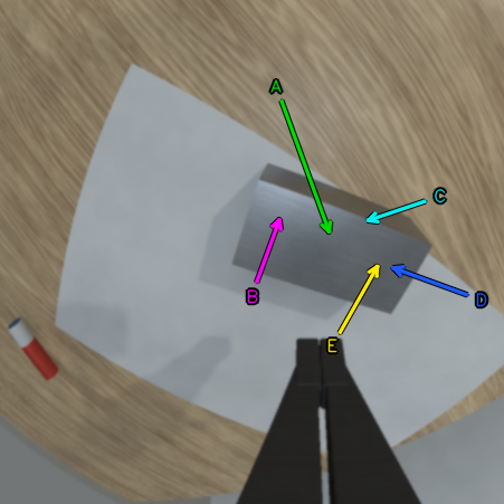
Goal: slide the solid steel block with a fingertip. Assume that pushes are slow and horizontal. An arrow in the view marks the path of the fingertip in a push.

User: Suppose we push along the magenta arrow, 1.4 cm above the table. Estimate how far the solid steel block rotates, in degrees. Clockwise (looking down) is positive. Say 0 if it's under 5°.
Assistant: 29
